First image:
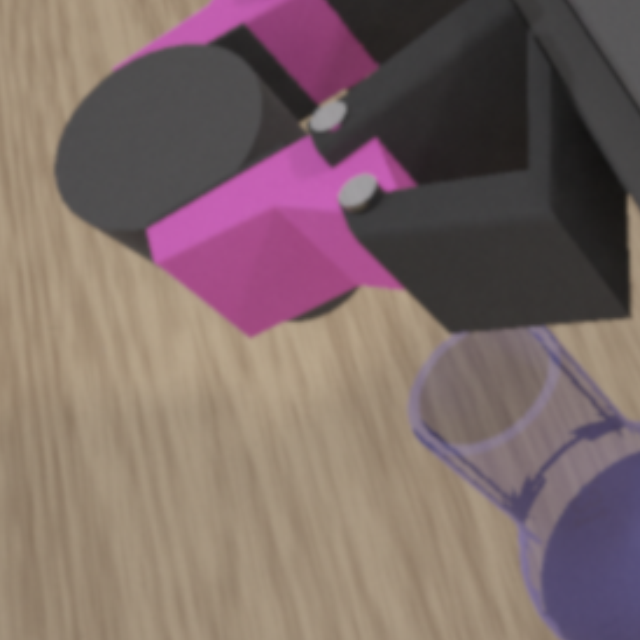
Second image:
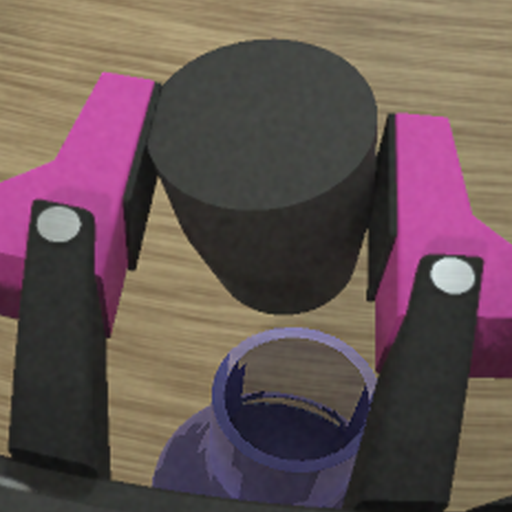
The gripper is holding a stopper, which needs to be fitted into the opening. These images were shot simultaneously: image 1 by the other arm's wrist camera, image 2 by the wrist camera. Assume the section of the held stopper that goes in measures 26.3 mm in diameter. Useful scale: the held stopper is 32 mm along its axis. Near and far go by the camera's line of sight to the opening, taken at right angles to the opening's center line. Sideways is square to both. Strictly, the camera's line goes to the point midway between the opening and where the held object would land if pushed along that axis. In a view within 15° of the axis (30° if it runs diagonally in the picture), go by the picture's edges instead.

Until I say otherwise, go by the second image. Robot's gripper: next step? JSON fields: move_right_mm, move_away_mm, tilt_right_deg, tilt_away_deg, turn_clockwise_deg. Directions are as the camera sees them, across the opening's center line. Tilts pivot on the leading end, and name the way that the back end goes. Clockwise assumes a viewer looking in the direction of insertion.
{"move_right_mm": 6.6, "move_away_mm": -2.9, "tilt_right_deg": 11, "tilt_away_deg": 2, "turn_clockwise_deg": 0}
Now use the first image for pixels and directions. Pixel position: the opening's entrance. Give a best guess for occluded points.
(483, 382)
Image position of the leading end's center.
(310, 261)
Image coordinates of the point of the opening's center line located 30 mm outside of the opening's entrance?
(384, 285)
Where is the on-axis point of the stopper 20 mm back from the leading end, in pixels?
(220, 186)
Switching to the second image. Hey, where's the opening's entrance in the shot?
(297, 397)
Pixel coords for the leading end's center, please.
(286, 256)
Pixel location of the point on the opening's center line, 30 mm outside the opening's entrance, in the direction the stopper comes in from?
(315, 327)
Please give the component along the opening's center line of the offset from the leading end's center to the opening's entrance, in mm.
45.2
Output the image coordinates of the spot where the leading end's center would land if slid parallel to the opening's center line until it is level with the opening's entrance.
(264, 377)
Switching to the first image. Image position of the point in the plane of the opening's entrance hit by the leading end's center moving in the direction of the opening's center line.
(476, 415)
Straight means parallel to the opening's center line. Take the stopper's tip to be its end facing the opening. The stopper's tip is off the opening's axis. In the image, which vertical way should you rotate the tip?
Down
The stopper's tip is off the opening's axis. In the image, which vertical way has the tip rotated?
Up
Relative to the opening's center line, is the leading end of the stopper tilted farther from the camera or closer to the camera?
farther
